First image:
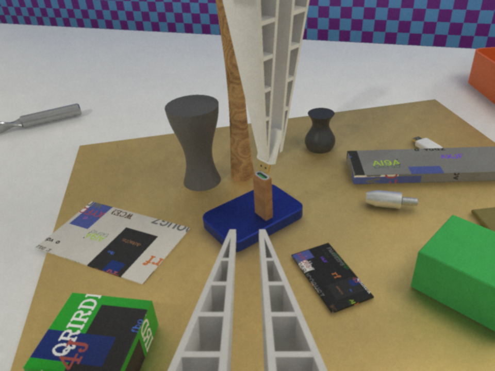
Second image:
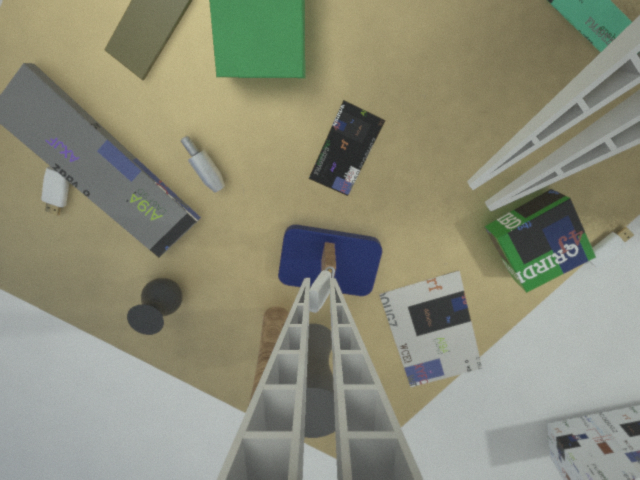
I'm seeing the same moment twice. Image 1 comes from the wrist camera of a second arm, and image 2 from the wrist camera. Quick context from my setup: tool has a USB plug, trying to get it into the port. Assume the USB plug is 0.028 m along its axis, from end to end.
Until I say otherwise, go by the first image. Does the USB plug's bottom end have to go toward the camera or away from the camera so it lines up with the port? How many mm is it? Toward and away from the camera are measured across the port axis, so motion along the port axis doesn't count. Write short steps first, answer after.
The first image: leading end at (263, 171), port at (262, 175)
The second image: leading end at (329, 276), port at (328, 275)
Let g be the gap along the axis, d the offset away from the first image's camera, and s the offset to the right in the first image
s ≈ 1.1 mm
In the first image it looks 2.3 mm out along the axis: 0.84 g + 0.54 d = 2.3
In the second image it looks 0.5 mm across the axis (right is positive): -0.75 d - 0.66 s = 0.5
Solving: g = 3.8 mm, d = -1.6 mm
Answer: Away, 1.6 mm

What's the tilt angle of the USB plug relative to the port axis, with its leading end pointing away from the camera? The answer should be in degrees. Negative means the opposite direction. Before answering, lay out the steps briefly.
If it were straight, the USB plug would be seen about 58° from end-on
It's seen about 68° from end-on
Its tail end leans 68 - 58 = 10° away from the camera, so its leading end points toward the camera
Answer: -10

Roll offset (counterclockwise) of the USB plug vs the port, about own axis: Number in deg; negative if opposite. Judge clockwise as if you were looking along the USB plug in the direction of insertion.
10

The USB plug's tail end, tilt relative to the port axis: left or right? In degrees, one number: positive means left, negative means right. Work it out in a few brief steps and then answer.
Leading end at (263, 171)
20 mm back along its center line: (270, 140)
If it were straight, that would be at (262, 142)
The difference has a component of 8.1 px right
At about 1.71 px/mm, that's 8.1 / 1.71 = 4.7 mm
Its tail end leans asin(4.7 / 20) = 14° that way, so its leading end points left
Answer: -14
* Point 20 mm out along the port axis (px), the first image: (260, 147)
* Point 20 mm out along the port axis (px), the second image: (329, 295)
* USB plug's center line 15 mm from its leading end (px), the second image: (321, 288)
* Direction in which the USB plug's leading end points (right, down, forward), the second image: [0.29, -0.33, 0.90]
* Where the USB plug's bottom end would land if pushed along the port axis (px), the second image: (329, 272)
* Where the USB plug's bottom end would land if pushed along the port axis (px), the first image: (263, 176)

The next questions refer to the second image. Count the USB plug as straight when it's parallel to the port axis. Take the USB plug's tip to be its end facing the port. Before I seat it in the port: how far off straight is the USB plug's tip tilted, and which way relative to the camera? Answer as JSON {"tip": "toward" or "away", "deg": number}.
{"tip": "away", "deg": 4}

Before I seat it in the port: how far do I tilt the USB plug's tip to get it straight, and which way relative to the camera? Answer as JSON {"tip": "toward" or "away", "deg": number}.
{"tip": "toward", "deg": 4}

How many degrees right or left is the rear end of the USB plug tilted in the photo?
17° left.
